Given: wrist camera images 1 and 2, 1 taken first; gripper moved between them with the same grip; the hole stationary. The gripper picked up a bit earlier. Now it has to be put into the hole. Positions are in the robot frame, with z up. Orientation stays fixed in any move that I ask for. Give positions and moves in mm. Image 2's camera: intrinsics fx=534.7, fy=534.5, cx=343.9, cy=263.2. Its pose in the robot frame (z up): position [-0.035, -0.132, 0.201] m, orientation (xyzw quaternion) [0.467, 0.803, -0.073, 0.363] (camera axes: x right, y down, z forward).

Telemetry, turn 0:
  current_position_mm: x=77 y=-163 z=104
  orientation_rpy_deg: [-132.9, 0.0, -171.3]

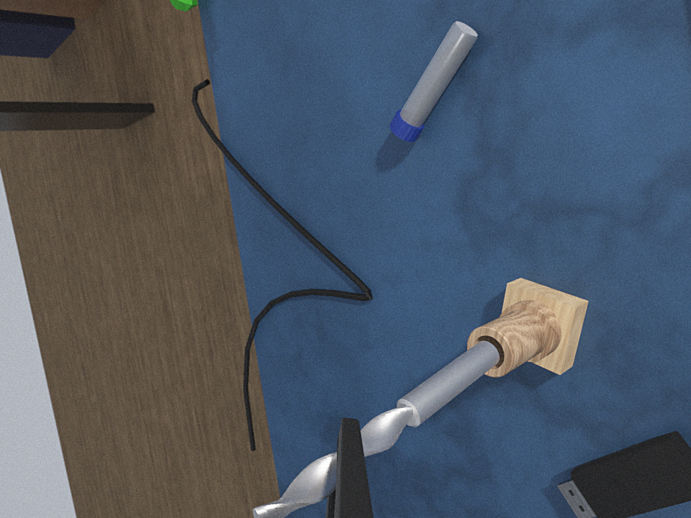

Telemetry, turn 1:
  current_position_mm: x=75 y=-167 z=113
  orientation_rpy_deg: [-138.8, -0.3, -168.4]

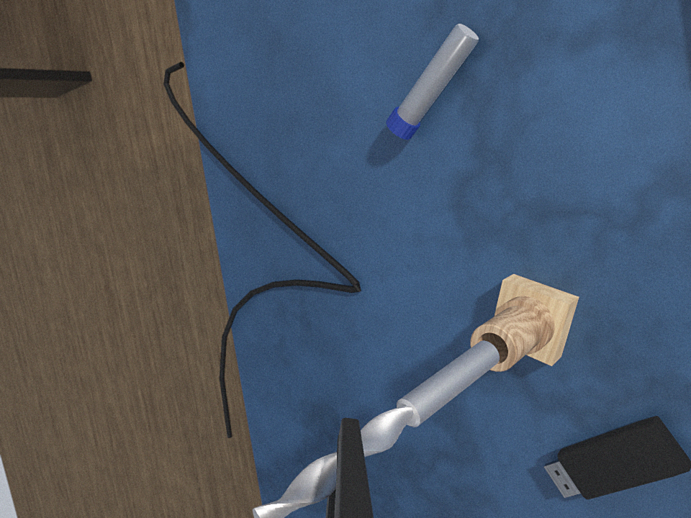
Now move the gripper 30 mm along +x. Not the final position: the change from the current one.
x=30 y=0 z=0
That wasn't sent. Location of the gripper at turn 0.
x=77 y=-163 z=104
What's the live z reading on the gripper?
113
